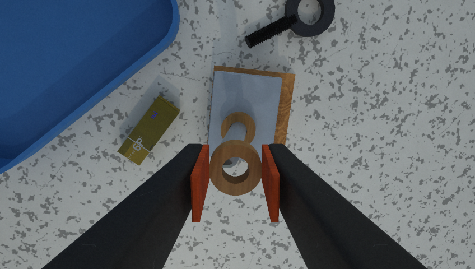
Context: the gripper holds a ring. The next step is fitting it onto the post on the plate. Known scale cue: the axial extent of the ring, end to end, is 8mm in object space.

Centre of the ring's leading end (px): (235, 163)
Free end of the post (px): (226, 157)
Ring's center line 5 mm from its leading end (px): (235, 168)
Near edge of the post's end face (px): (229, 150)
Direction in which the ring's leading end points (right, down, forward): [-0.02, -0.22, 0.98]
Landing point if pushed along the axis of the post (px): (235, 162)

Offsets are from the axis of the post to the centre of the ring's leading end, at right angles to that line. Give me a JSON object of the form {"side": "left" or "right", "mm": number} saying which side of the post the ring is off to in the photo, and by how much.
{"side": "right", "mm": 4.0}

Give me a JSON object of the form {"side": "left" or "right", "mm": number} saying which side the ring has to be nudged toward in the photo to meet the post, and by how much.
{"side": "left", "mm": 4.0}

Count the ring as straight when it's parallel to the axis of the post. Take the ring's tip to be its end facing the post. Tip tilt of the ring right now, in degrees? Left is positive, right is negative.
+6°

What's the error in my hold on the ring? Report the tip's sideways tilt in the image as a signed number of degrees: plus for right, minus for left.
-6°

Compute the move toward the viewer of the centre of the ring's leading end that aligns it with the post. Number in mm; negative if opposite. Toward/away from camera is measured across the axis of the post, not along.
0.5
